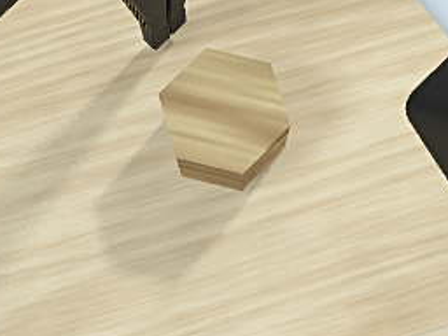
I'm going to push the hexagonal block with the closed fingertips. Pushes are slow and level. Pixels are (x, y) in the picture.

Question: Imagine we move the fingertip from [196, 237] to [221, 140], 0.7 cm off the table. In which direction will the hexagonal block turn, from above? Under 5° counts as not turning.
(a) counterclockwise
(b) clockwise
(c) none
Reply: c

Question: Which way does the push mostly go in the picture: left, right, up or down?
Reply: up
